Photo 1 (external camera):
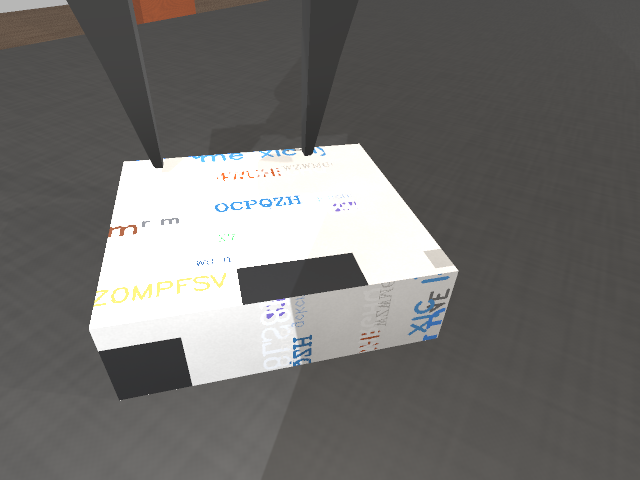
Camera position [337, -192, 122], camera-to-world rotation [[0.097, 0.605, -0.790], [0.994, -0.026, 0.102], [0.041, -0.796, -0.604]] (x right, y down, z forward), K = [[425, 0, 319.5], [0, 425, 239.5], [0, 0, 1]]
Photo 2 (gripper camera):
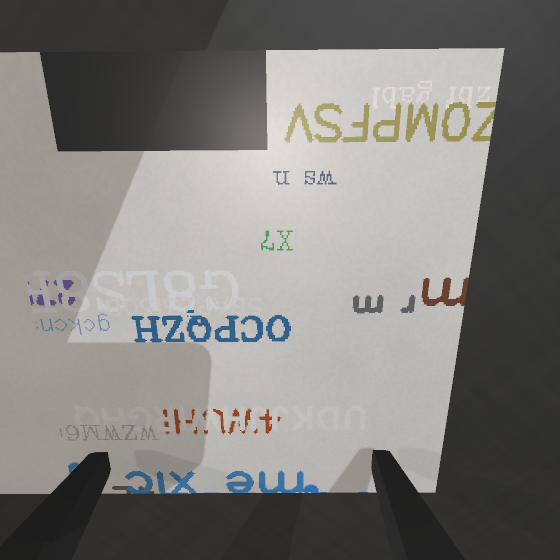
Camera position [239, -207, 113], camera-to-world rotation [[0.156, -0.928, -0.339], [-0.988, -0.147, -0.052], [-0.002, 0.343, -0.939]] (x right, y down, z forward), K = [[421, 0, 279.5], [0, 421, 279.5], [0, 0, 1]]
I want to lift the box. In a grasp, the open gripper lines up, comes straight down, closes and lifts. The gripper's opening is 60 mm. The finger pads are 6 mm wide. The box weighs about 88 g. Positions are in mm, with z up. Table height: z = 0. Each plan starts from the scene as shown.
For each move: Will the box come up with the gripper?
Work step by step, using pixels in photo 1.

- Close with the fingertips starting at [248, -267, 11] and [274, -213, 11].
Open fingertips: [34, 357] and [204, 425]
Their height above the table: 11 mm
Way in: clear.
The fingers overlap it by 22 mm from their tips.
They only catch its edge, so the first finger pushes it aside.
Answer: No.

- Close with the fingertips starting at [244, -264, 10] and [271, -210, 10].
Open fingertips: [51, 350] and [218, 415]
Their height above the table: 10 mm
Way in: clear.
The fingers overlap it by 23 mm from their tips.
They meet a corner or a slope.
That's too steep for friction to hold.
Answer: No.
